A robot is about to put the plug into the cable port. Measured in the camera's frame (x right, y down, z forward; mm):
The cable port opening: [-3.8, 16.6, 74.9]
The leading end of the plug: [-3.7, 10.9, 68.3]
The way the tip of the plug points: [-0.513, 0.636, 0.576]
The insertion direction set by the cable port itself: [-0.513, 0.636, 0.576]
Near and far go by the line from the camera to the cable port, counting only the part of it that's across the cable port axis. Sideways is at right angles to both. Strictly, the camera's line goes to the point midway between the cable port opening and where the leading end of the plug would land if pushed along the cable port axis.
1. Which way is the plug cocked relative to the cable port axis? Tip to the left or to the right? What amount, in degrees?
0°
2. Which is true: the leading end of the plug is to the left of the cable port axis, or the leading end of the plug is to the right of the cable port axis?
left
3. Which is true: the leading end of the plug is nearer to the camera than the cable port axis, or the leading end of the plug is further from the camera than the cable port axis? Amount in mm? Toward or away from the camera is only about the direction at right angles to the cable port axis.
nearer, 3.1 mm
